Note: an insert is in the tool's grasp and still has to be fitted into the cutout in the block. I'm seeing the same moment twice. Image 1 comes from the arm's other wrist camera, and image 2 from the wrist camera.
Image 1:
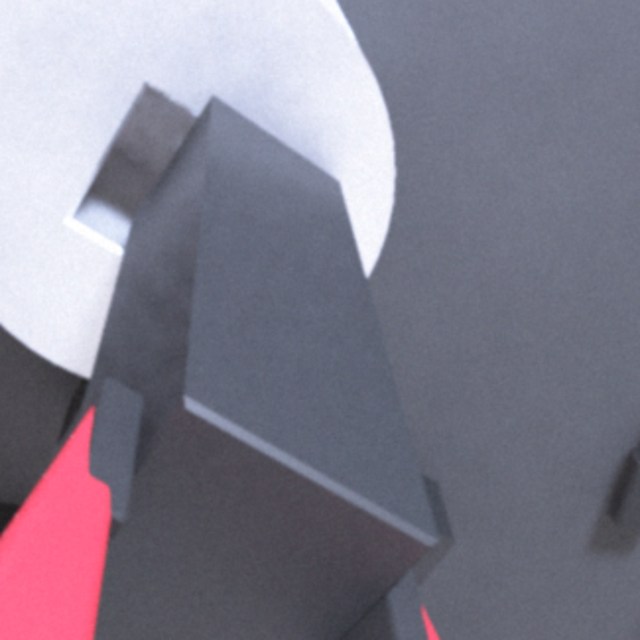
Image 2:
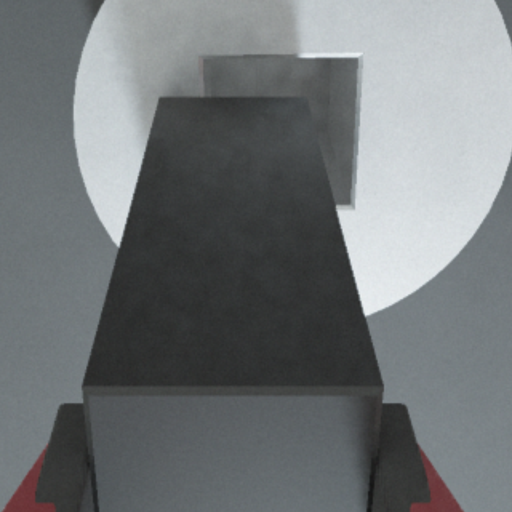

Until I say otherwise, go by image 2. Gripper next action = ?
Shift the insert 12 mm right and 6 mm closer to the camera. Then slide it straight in.
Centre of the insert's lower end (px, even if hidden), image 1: [234, 200]
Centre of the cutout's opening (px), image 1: [175, 198]
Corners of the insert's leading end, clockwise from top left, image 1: [213, 98], [335, 181], [253, 292], [136, 219]
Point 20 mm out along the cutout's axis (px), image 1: [170, 229]
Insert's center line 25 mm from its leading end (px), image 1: [234, 240]
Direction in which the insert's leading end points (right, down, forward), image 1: [0.01, -0.53, 0.85]
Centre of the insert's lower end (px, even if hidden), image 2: [232, 167]
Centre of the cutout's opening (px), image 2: [280, 136]
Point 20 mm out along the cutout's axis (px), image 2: [283, 162]
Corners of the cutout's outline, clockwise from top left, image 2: [202, 59], [359, 57], [351, 206], [207, 208]
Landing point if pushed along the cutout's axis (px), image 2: [232, 165]
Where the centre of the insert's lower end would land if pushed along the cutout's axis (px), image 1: [234, 199]
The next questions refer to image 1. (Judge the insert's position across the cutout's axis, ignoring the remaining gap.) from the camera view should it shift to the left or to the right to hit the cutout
to the left
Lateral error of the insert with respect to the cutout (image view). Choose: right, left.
Right
